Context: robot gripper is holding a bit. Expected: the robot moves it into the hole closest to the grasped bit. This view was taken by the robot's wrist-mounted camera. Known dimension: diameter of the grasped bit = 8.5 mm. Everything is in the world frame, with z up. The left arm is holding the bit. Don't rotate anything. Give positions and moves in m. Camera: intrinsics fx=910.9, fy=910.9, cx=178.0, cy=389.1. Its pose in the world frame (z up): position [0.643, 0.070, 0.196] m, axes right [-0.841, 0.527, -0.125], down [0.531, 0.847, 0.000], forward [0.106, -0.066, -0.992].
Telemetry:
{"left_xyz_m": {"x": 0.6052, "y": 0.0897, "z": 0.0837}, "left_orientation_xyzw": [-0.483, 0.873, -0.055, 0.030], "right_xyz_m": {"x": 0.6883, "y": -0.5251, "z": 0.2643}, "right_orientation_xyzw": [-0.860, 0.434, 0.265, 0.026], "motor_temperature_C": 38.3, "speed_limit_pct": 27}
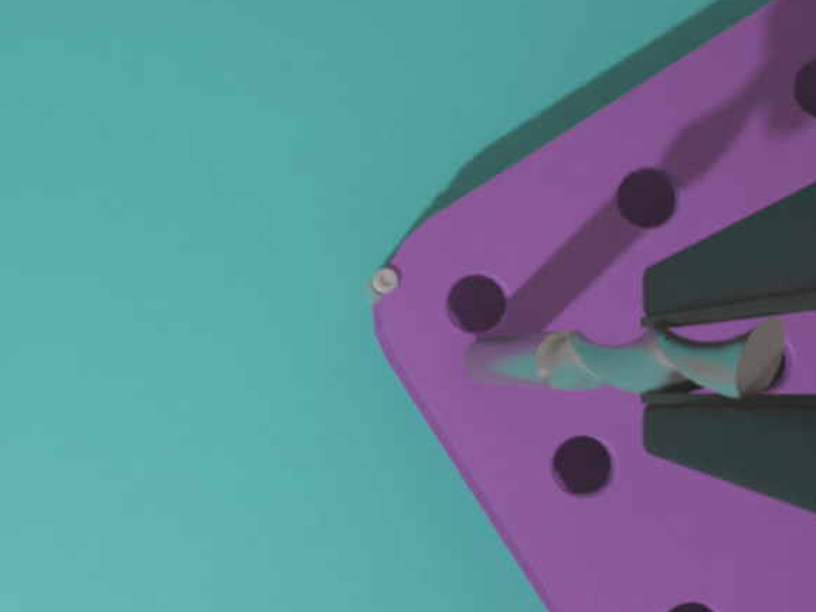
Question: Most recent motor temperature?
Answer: 38.3 C

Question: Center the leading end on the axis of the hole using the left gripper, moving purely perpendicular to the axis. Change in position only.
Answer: {"x": -0.0054, "y": -0.0094, "z": 0.0000}

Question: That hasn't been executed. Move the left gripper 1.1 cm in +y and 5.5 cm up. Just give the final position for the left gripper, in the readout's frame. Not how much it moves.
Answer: {"x": 0.6052, "y": 0.1007, "z": 0.1387}
